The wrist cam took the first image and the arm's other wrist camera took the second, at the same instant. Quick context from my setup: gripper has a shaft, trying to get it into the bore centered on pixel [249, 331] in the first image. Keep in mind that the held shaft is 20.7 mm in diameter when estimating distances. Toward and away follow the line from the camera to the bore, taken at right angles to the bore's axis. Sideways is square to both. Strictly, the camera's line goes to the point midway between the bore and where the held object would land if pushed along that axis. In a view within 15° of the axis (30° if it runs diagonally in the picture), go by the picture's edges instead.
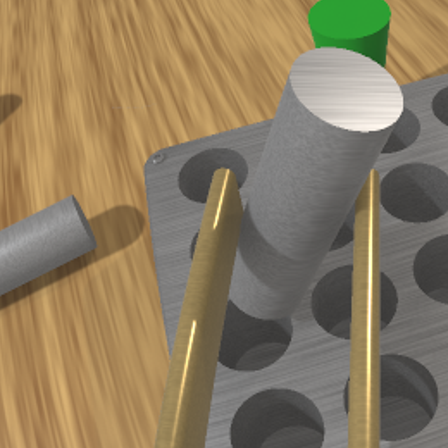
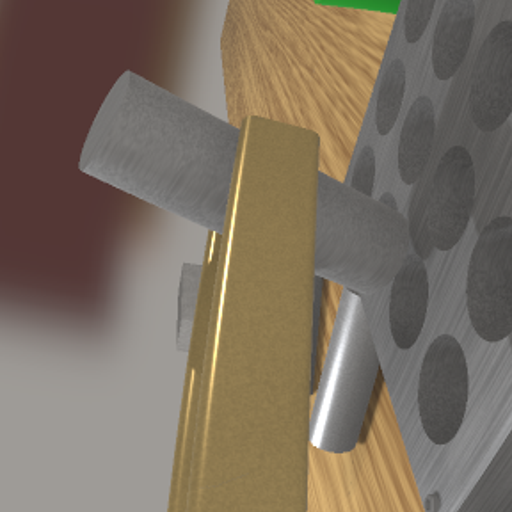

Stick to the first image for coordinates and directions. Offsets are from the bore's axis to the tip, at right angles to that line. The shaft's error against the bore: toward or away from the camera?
Away
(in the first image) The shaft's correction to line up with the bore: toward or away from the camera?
Toward
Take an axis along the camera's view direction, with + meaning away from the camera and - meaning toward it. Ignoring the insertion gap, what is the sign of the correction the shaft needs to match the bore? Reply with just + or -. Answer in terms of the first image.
-
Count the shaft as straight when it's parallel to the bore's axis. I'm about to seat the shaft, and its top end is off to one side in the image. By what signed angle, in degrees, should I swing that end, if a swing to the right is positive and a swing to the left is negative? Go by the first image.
-20°
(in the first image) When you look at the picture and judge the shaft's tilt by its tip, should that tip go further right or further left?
The tip should go further right.
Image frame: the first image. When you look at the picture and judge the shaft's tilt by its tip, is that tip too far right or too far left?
The tip is too far left.
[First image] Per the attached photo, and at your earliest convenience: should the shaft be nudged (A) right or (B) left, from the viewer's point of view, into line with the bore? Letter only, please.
B
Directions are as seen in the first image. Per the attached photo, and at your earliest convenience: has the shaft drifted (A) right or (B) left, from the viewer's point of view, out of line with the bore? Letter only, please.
A
